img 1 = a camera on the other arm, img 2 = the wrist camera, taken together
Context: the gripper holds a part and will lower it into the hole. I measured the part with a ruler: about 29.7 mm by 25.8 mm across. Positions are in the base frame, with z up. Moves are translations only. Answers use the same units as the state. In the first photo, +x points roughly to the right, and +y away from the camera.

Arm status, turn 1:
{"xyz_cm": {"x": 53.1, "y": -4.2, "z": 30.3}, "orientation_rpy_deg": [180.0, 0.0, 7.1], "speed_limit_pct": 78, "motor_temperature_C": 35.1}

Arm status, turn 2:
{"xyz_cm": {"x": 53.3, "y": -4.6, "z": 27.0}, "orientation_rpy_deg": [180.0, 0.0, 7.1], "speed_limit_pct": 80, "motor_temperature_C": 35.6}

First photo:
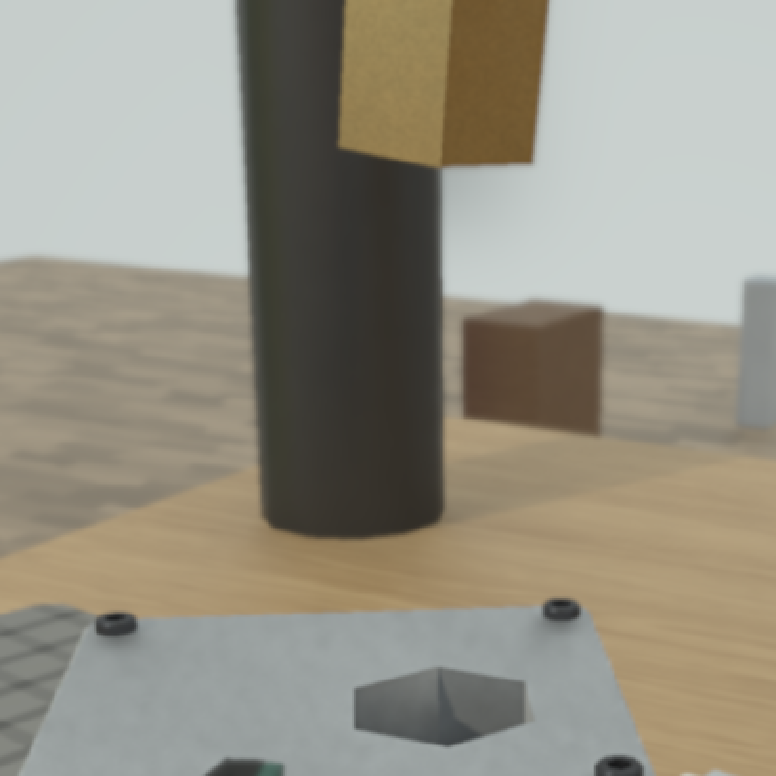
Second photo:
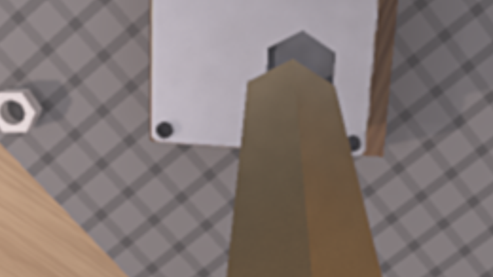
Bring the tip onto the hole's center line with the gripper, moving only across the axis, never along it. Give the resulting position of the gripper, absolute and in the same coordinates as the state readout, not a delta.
{"x": 53.3, "y": -4.6, "z": 27.0}
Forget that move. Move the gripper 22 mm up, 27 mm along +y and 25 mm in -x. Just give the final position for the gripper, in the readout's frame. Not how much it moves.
{"x": 50.8, "y": -1.9, "z": 29.2}
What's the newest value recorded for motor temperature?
35.6 C
